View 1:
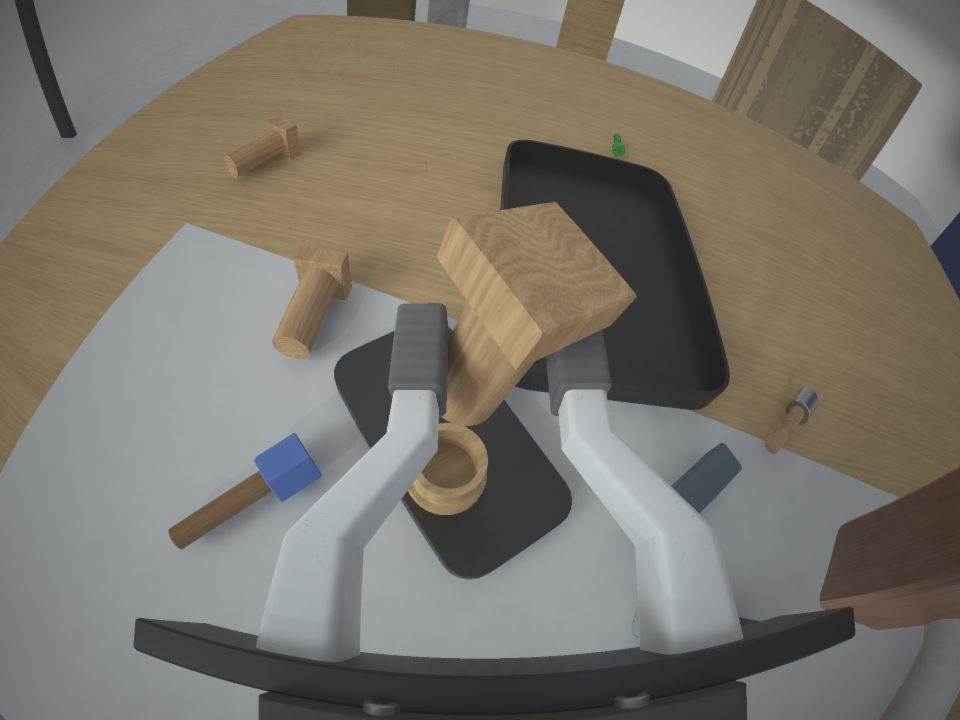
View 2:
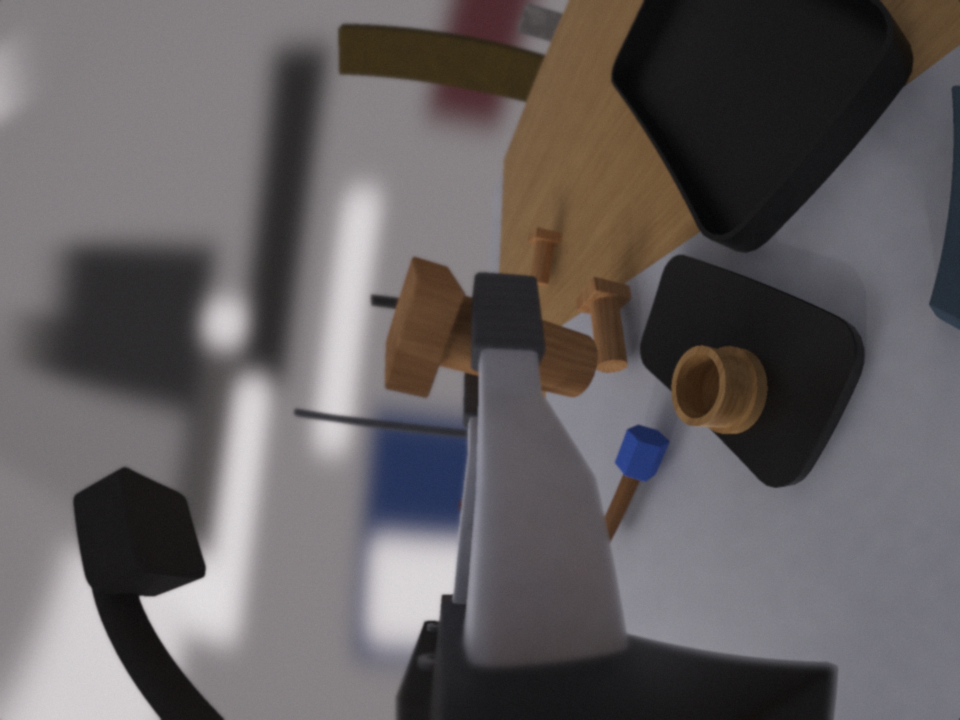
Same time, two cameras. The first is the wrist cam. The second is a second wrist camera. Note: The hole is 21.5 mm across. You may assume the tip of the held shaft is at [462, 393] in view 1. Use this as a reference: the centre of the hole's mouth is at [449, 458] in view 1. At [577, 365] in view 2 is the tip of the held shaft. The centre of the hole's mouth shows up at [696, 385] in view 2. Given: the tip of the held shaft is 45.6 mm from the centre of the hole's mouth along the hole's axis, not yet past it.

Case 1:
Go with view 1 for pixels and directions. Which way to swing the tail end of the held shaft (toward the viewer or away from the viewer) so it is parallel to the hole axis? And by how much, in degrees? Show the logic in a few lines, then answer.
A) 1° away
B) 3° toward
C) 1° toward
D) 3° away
Tip at [462, 393]
30 mm back along its center line: [506, 324]
If it were straight, that would be at [478, 321]
The difference has a component of 5.5 px away from the viewer
At about 4.03 px/mm, that's 5.5 / 4.03 = 1.4 mm
Its tail end leans asin(1.4 / 30) = 3° that way, so its tip points toward the viewer
Answer: B
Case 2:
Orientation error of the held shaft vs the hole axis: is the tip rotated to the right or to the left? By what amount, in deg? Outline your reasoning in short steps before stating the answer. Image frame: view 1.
Tip at [462, 393]
30 mm back along its center line: [506, 324]
If it were straight, that would be at [478, 321]
The difference has a component of 28.7 px to the right
At about 5.1 px/mm, that's 28.7 / 5.1 = 5.6 mm
Its tail end leans asin(5.6 / 30) = 11° that way, so its tip points to the left
Answer: 11° left
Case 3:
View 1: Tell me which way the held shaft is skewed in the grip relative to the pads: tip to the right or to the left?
left
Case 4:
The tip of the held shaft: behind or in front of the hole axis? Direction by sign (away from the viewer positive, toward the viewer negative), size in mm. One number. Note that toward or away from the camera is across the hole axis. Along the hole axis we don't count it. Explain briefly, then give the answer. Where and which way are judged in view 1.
View 1: tip at [462, 393], hole at [449, 458]
View 2: tip at [577, 365], hole at [696, 385]
Let g be the gap along the axis, d the offset away from view 1's camera, and s the offset to the right in view 1
s ≈ -0.3 mm
In view 1 it looks 16.7 mm out along the axis: 0.34 g + 0.94 d = 16.7
In view 2 it looks 33.2 mm out along the axis: 0.72 g + 0.27 d - 0.64 s = 33.2
Solving: g = 45.3 mm, d = 1.4 mm
Answer: 1.4
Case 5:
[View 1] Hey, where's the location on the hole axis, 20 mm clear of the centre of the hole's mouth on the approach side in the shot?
[454, 436]
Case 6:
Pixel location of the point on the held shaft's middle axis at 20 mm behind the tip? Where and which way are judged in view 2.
[513, 347]
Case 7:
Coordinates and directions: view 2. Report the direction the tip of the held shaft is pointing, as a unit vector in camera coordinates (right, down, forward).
[0.91, 0.23, 0.34]
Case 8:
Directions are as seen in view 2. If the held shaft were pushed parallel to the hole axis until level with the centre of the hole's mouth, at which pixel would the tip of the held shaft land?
[695, 382]
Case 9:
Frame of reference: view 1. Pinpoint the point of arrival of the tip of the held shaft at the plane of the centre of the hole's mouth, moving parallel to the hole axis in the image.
[449, 454]
